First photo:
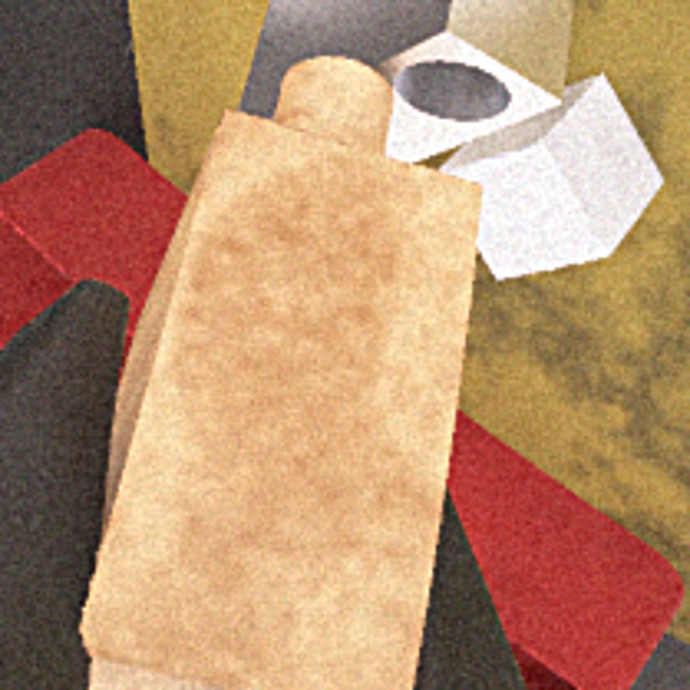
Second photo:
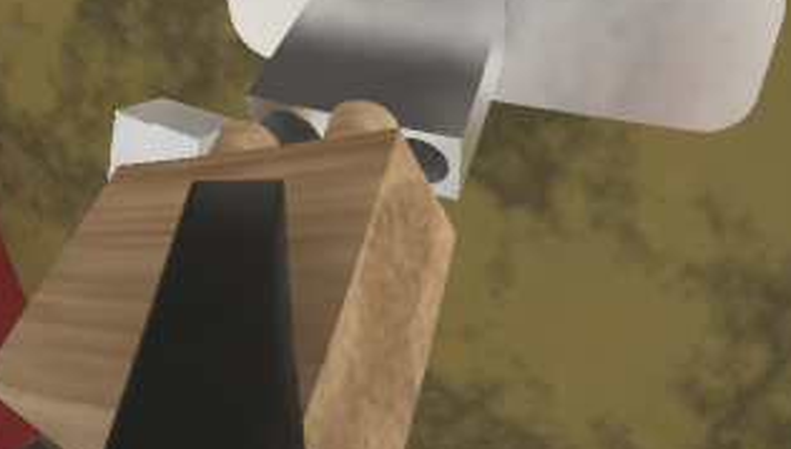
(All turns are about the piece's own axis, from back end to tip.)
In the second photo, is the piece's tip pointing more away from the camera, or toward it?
away
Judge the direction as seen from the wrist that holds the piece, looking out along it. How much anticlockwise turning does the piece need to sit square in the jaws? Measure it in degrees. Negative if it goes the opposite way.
-25
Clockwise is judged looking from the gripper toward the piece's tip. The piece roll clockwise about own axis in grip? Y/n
no
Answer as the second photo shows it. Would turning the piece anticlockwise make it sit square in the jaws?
no
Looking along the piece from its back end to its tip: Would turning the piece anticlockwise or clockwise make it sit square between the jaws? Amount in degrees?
clockwise, 25 deg
